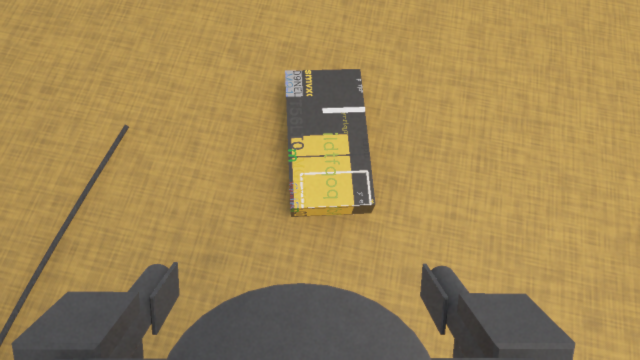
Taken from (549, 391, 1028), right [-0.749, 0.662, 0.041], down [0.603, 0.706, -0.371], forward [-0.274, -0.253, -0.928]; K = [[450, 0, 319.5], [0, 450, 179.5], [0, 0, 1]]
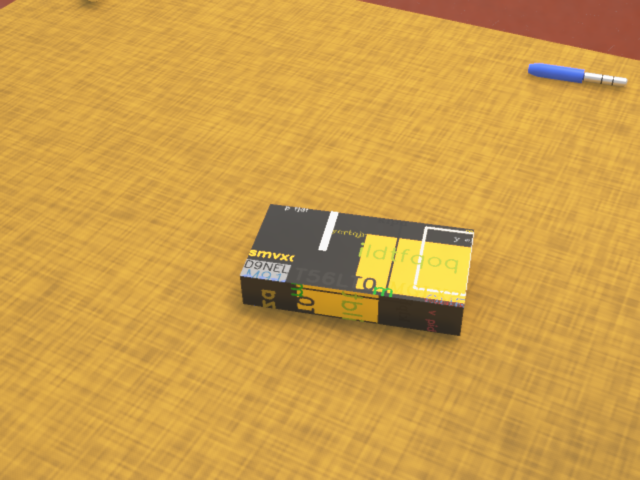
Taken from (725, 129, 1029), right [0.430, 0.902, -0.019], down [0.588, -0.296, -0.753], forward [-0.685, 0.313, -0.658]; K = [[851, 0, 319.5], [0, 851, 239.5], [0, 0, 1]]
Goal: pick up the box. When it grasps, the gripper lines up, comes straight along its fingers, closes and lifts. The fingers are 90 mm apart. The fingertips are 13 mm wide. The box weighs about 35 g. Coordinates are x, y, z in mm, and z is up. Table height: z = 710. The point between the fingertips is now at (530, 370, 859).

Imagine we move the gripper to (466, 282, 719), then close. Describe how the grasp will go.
A finger hits the box on the way in.

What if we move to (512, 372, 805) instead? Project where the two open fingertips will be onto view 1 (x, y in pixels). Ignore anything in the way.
(241, 275) and (423, 276)

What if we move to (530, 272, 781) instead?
(115, 174) and (269, 176)

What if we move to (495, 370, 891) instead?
(246, 189) and (518, 192)
